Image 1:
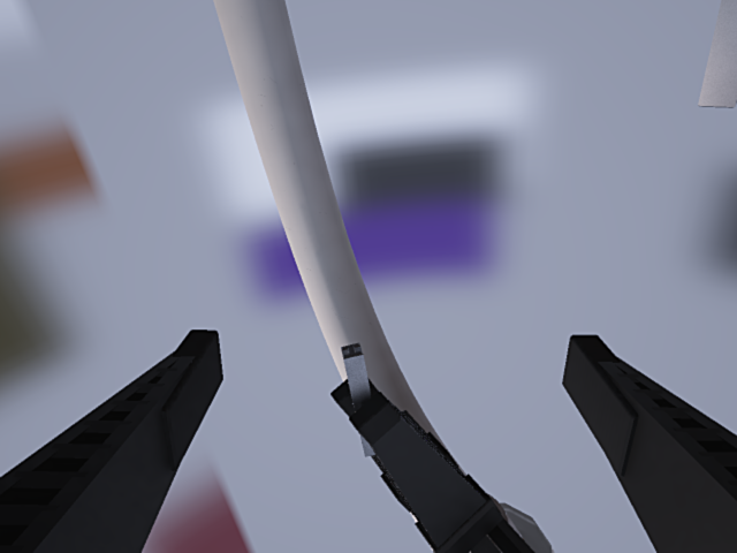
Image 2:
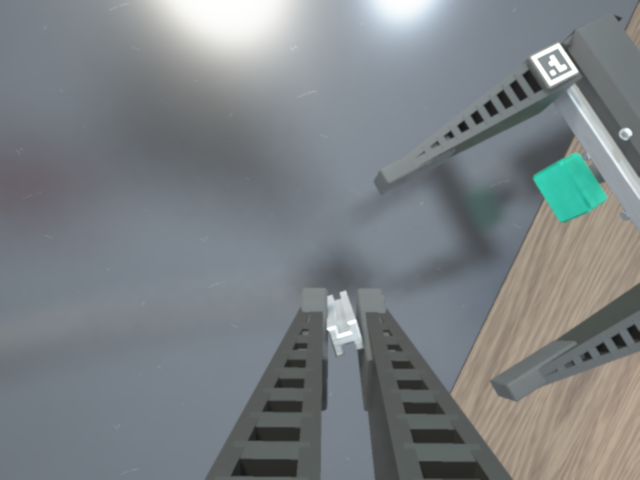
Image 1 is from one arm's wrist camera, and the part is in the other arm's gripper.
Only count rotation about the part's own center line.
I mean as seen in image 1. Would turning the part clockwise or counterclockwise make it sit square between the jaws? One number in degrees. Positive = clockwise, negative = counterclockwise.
-18

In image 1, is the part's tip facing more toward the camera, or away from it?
toward

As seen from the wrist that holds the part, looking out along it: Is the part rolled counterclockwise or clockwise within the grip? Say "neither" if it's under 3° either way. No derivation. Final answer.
counterclockwise

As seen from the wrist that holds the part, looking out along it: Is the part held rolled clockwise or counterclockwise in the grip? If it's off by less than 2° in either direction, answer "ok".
counterclockwise

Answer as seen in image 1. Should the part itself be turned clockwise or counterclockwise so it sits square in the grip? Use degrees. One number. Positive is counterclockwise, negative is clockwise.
18
